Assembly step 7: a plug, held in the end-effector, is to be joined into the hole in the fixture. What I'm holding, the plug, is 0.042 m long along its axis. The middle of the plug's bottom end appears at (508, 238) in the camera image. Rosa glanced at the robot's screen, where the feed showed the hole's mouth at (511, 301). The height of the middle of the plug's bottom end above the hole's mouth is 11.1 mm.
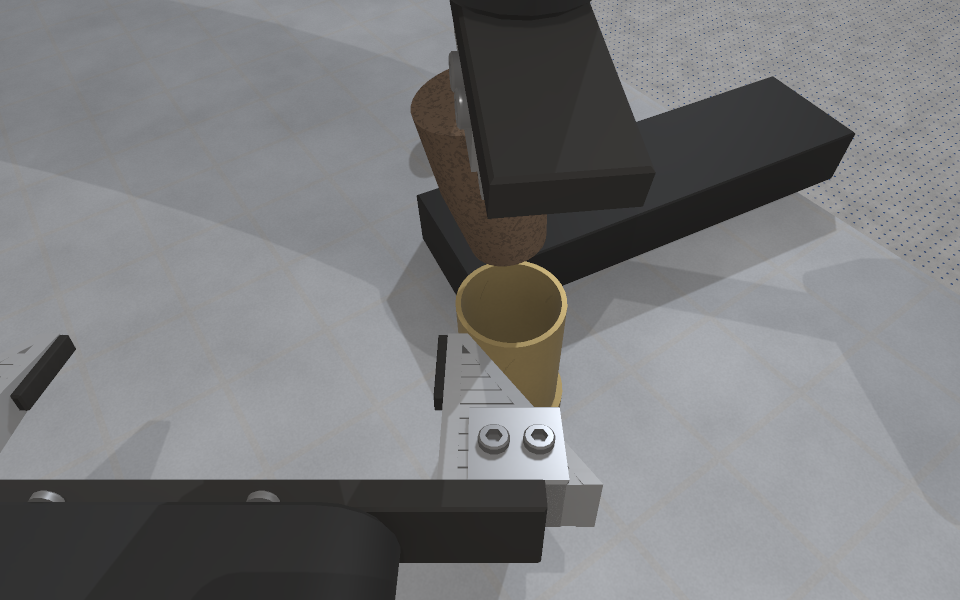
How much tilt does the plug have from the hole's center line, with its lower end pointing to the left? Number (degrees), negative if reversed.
-10
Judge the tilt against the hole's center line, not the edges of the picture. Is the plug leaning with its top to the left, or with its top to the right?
Top to the left
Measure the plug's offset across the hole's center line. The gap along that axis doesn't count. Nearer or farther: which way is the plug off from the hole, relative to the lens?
Farther
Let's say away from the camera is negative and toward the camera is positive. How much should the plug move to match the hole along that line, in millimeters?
+12 mm
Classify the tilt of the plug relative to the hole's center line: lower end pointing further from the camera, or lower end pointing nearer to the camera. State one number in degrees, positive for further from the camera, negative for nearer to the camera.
-1
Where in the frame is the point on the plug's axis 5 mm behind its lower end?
(504, 224)
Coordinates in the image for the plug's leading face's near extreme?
(507, 266)
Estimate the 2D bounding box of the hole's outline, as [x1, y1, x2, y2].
[461, 263, 561, 342]
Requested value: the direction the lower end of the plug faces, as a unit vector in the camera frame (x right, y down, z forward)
[0.20, 0.63, 0.75]
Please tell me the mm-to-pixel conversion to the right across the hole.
3.8
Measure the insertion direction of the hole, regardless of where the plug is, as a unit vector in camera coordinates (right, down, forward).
[0.03, 0.62, 0.78]
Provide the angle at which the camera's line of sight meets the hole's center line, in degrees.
38°
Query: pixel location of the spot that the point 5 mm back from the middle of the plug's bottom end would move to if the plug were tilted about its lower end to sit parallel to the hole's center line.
(508, 224)
